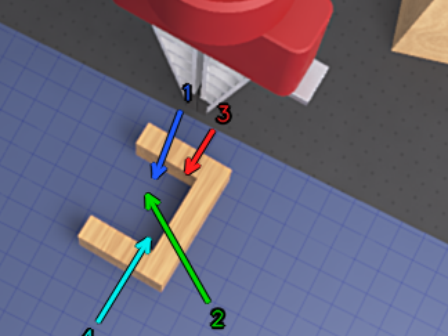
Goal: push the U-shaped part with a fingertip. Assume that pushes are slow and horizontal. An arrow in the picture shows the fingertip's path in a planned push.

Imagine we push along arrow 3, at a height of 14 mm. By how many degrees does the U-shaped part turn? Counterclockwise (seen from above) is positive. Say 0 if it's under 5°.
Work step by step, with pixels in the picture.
The push goes from [212, 131] to [187, 172].
In the picture, it goes mostly down.
The center of mass is at [164, 213].
The push's line passes through the center of mass.
Pushing down, through the center of mass, slides it with almost no turn.
Answer: 0
